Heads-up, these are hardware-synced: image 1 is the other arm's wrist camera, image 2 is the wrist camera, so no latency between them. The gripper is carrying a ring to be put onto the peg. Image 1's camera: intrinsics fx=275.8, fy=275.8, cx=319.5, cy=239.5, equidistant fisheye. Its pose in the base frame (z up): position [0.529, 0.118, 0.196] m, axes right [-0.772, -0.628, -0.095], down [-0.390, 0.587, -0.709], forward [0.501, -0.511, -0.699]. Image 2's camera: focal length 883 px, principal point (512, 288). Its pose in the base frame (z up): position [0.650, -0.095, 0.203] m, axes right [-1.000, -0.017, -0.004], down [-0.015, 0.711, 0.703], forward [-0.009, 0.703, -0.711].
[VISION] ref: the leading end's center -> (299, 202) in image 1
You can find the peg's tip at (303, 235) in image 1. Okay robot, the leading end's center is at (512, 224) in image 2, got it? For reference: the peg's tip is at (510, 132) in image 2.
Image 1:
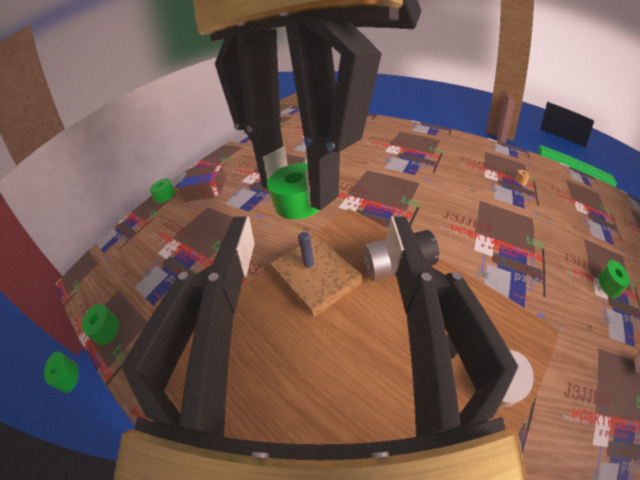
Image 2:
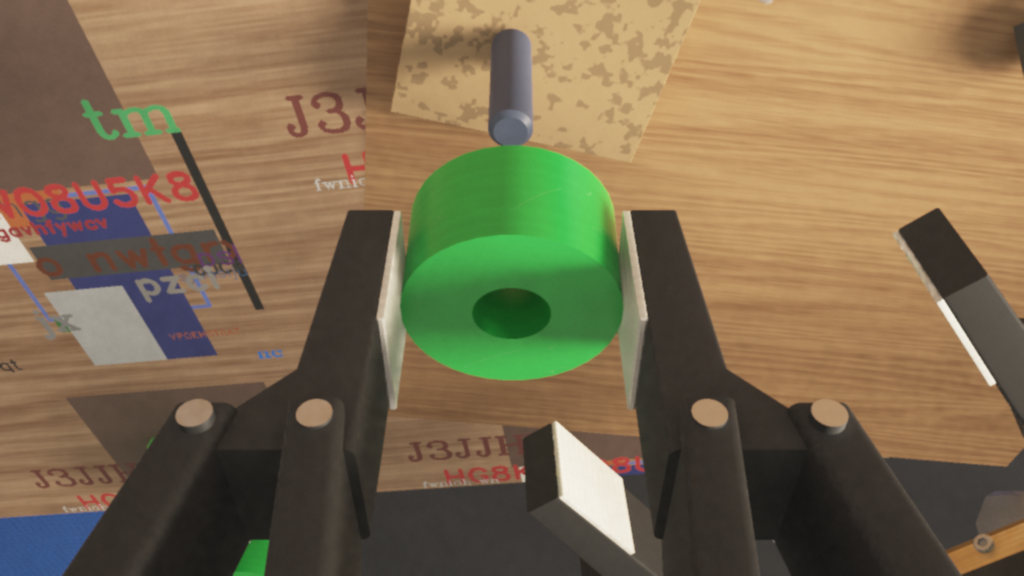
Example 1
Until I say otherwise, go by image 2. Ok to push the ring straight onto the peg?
Not yet. Swing the ring's tail end 3.4 degrees towards the camera, pivoting on its leading end. Shift the ring 1.6 mm away from the camera. Then slide it straight on.
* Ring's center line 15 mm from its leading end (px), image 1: (295, 185)
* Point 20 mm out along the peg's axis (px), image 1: (299, 215)
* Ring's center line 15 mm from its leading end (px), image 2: (511, 284)
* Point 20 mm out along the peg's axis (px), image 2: (509, 191)
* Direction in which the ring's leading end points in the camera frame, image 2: [0.01, -0.74, 0.67]
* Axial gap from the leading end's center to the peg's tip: 31.6 mm
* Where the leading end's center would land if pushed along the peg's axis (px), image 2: (513, 125)
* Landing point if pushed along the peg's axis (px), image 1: (305, 234)

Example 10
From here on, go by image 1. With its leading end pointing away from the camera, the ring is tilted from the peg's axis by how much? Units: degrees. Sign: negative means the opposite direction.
2.1

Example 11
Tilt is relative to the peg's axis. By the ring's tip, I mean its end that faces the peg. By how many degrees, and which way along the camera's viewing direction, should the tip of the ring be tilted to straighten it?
2.1° toward the camera
